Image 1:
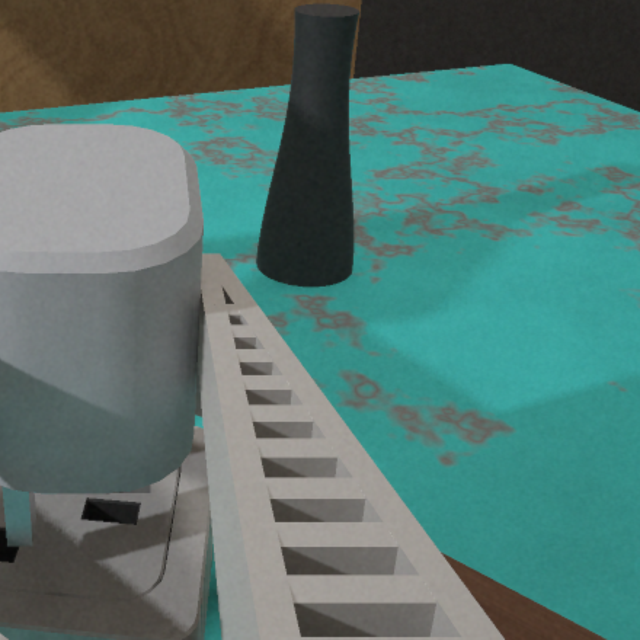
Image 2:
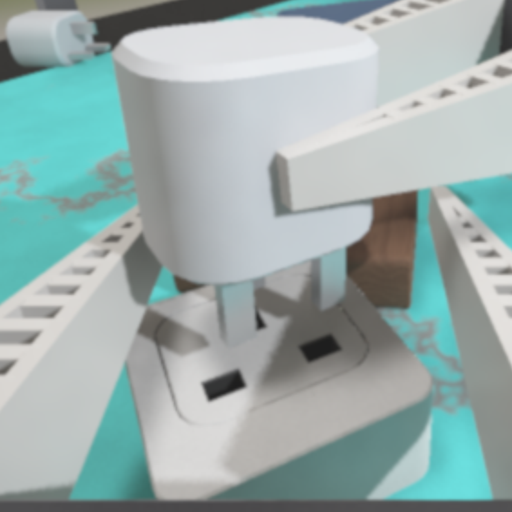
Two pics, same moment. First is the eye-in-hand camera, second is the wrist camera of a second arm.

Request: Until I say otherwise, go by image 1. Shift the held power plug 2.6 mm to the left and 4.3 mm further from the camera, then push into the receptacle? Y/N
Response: No. Tilt the held power plug's tail end 4° further from the camera, pivoting on its bottom. Roll it 8° clockwise, as seen from its tail end. Then make that move, and guide it straight in.
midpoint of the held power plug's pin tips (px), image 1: [83, 487]
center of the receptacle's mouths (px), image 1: [70, 507]
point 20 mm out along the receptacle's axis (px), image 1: [66, 415]
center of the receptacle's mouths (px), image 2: [258, 338]
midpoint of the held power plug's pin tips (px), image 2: [264, 297]
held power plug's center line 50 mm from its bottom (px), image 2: [251, 81]
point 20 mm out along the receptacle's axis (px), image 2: [247, 267]
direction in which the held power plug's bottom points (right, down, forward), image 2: [-0.01, 0.88, 0.47]
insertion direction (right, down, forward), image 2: [0.05, 0.86, 0.51]
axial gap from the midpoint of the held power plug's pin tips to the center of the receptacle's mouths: 7.8 mm
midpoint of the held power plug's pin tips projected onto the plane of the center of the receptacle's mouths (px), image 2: [268, 323]
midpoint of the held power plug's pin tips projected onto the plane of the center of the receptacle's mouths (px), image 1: [85, 522]
